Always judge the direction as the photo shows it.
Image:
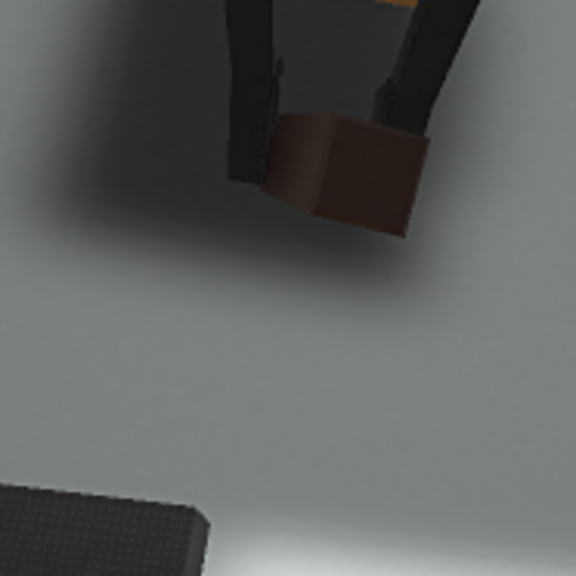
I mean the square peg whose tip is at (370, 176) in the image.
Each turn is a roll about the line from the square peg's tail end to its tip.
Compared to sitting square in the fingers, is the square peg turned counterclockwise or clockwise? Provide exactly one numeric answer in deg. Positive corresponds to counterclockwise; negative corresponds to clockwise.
-5
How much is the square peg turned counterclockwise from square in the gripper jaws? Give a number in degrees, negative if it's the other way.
-5
